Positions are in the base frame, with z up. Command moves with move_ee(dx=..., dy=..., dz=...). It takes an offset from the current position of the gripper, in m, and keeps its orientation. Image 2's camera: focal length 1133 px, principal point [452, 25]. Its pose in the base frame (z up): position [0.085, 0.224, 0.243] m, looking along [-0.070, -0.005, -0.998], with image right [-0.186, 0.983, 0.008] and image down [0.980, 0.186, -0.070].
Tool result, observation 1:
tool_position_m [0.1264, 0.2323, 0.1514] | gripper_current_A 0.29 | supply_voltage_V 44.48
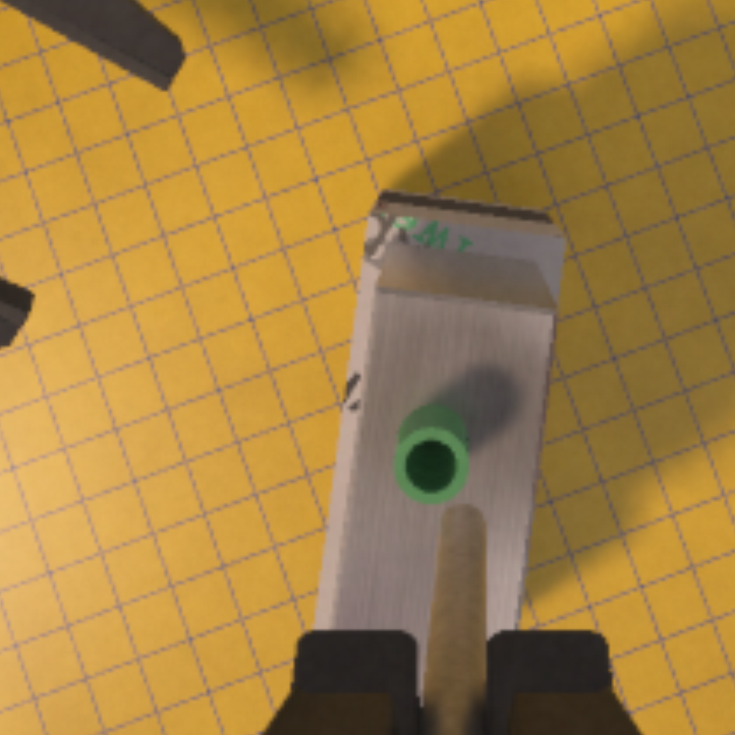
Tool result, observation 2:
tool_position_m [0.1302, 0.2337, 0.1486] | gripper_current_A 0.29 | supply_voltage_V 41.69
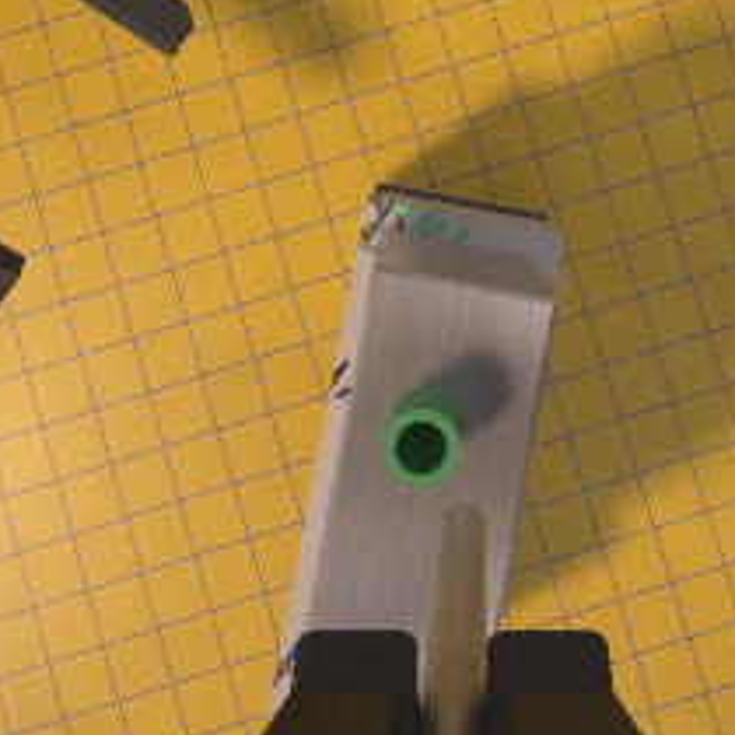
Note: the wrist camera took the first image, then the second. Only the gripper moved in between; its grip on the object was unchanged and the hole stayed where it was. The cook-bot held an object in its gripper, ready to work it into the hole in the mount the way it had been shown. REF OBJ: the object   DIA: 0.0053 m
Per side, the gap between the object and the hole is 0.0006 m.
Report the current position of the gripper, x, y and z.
[0.1302, 0.2337, 0.1486]
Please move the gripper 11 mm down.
move_ee(dx=0.0000, dy=0.0000, dz=-0.0110)
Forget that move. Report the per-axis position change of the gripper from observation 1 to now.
[0.0038, 0.0014, -0.0028]
